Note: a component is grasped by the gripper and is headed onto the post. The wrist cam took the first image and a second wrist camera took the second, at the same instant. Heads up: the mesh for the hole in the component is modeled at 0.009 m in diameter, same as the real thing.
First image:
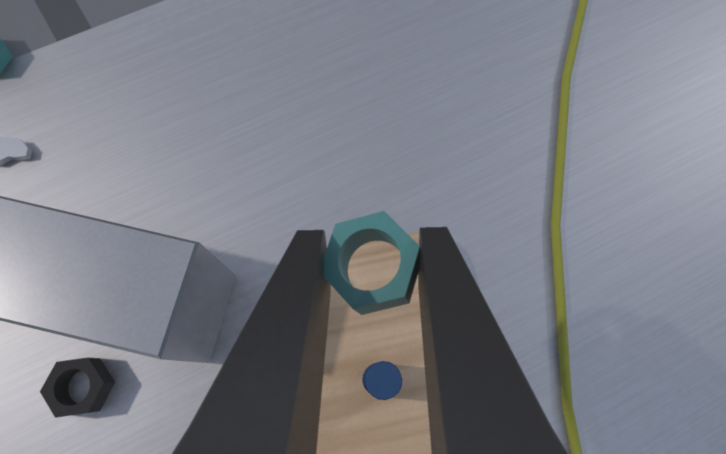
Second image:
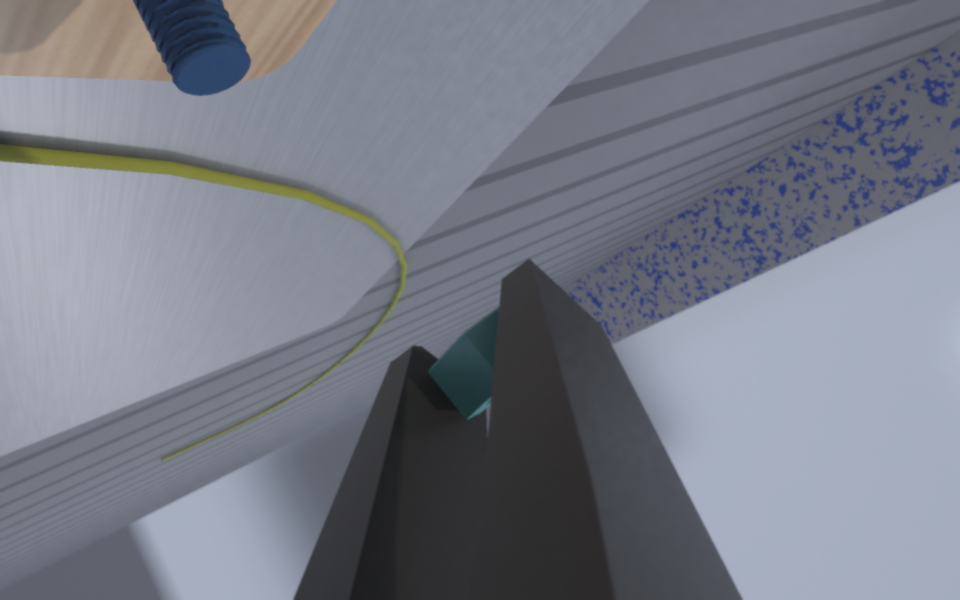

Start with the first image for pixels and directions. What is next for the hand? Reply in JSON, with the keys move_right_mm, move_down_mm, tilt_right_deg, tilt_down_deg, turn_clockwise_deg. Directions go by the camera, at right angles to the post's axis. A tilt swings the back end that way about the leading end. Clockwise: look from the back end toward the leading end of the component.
{"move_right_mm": 3.4, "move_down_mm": 16.8, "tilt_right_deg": 12, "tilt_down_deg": 1, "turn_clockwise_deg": 0}
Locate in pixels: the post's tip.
(383, 380)
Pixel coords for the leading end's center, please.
(376, 269)
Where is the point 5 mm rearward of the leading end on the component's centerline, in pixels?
(370, 261)
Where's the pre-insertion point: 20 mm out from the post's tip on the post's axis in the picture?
(392, 382)
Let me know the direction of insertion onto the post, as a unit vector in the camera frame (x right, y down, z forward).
[-0.03, 0.27, 0.96]
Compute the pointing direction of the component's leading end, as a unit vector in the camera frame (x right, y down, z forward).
[0.18, 0.29, 0.94]
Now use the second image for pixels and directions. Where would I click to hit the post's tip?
(214, 73)
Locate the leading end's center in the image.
(477, 333)
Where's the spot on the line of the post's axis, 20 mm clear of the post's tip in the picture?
(304, 249)
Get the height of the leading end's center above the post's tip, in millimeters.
34.1 mm
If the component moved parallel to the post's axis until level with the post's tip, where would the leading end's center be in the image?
(342, 80)
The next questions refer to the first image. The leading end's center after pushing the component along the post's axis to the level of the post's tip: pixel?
(367, 299)
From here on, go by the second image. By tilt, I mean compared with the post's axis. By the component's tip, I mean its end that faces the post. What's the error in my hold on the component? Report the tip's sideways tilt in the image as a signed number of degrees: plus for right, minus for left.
-11°
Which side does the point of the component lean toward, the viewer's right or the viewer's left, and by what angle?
The viewer's left, 11°
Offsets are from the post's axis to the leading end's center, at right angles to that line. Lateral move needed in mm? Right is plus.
-11.7 mm
